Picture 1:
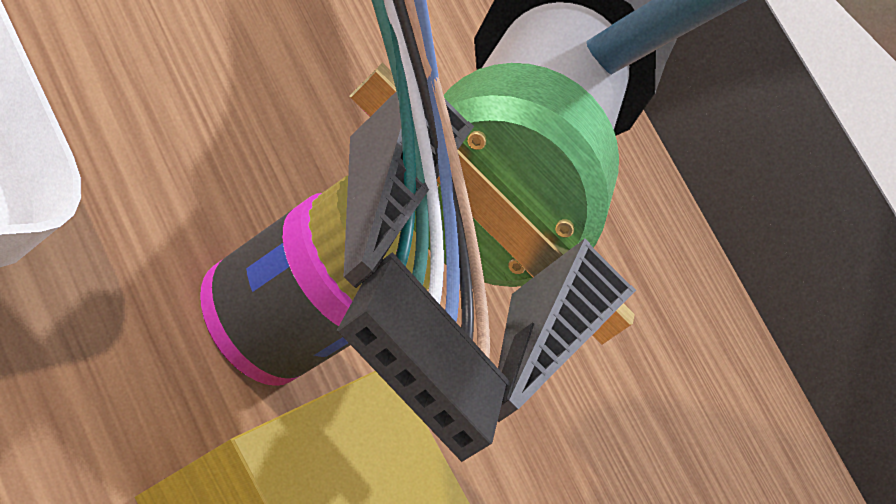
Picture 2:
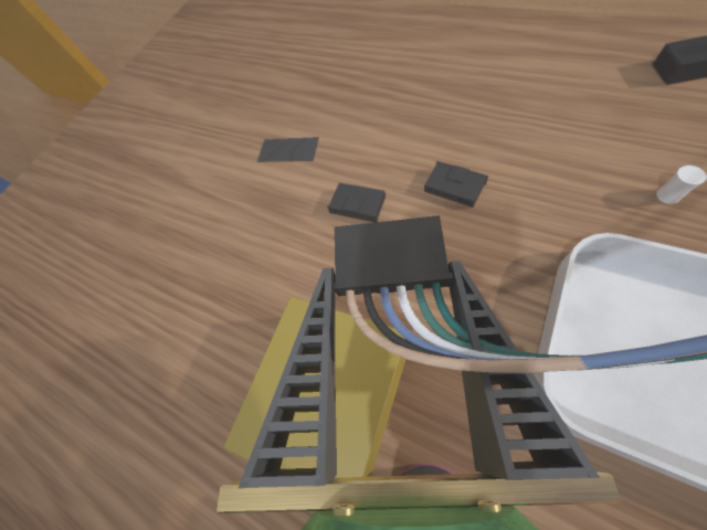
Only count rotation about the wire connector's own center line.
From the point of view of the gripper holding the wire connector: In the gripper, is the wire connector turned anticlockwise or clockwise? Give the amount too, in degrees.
anticlockwise, 5°
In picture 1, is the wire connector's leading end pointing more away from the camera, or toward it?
toward
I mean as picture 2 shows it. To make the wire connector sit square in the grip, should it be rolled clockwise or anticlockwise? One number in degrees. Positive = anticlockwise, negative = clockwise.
-5
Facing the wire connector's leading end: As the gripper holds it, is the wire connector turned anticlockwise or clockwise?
clockwise
